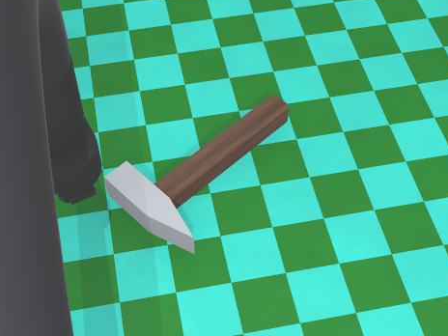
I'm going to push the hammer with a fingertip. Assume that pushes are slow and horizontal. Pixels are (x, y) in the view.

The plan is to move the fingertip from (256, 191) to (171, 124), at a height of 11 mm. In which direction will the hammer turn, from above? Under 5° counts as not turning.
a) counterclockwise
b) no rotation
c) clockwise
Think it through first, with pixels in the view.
In the view, it goes mostly left.
The center of mass is at (154, 198).
The push's line passes above the center of mass.
Pushing left, above the center of mass, turns it counterclockwise.
Answer: a
